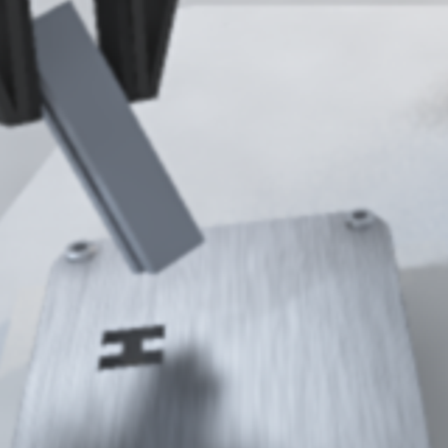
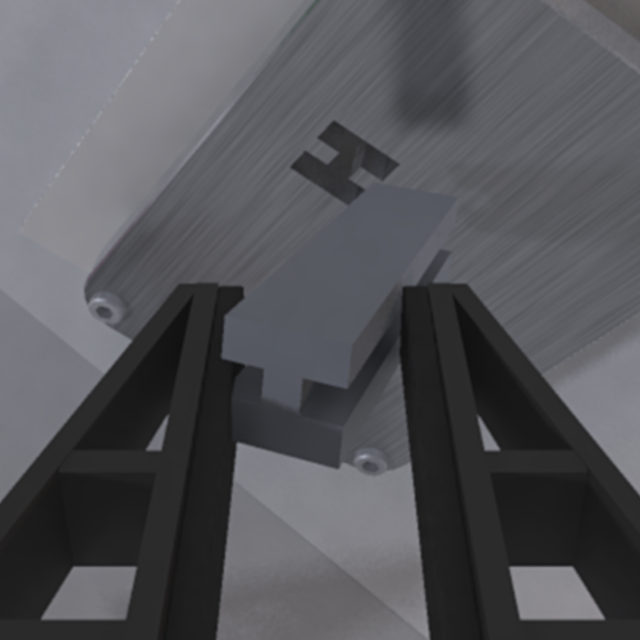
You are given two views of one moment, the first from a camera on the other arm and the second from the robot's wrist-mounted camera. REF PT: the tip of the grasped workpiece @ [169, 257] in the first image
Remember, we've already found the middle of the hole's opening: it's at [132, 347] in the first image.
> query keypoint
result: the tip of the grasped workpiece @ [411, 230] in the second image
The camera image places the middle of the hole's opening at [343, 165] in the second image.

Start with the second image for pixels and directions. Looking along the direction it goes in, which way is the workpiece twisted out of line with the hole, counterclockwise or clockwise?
It's twisted 35° counterclockwise out of line.
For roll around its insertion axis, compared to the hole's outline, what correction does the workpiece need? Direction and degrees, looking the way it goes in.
Clockwise 35°
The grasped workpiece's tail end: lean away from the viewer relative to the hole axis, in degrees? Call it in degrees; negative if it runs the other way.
-25
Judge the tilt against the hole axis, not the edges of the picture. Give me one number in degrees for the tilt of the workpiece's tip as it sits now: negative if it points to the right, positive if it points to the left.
-11°
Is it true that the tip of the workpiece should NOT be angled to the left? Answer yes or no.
no
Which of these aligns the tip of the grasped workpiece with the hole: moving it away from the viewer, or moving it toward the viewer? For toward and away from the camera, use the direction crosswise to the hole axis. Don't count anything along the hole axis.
away
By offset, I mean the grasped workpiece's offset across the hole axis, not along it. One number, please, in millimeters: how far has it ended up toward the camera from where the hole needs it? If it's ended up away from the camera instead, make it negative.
+3 mm
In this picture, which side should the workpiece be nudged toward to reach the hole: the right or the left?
It should be nudged toward the left.
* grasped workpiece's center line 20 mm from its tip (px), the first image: [112, 157]
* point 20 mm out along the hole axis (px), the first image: [112, 250]
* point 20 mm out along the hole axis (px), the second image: [315, 269]
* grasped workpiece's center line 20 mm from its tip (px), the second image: [368, 283]
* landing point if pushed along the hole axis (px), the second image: [421, 166]
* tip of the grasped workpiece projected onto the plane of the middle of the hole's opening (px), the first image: [179, 316]
